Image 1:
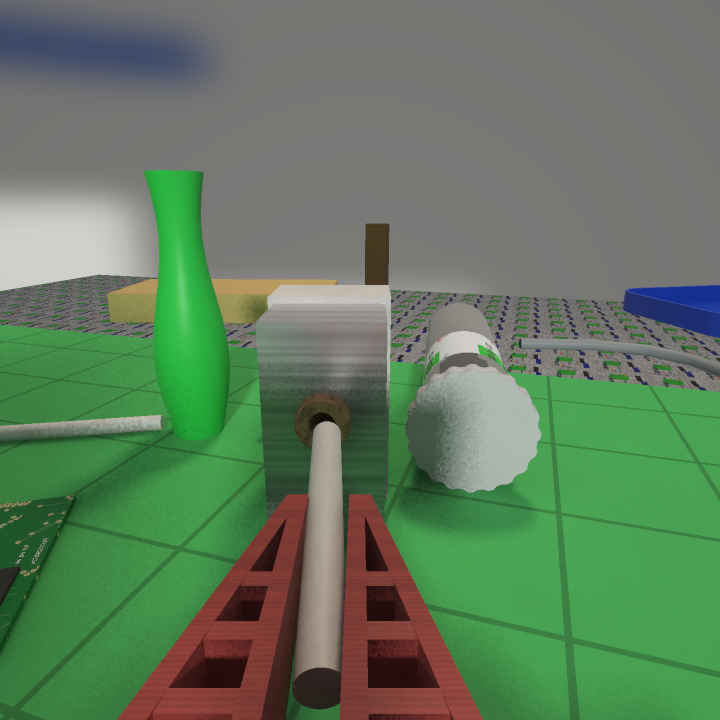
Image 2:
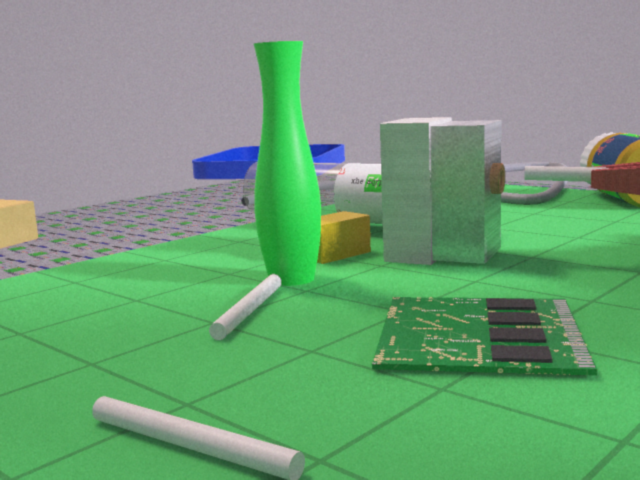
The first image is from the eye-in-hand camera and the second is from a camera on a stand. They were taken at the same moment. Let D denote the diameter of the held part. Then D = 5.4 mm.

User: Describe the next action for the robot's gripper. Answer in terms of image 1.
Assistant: Swing the held part's rear end 4° left, pivoting on its leading end. Move the held part 1.3 mm left and 2.5 mm away from the camera. Then guide it straight in.
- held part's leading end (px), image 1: [326, 434]
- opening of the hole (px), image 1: [321, 426]
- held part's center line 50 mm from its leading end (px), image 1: [321, 654]
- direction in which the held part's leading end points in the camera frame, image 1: [-0.05, -0.32, 0.95]
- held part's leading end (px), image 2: [525, 172]
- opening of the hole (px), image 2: [502, 178]
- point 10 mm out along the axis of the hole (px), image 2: [528, 179]
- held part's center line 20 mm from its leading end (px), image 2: [580, 174]
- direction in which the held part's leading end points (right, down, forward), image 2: [-0.93, -0.06, 0.37]
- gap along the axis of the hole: 8.3 mm
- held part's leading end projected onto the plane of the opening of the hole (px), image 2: [503, 172]
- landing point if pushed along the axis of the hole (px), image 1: [330, 417]
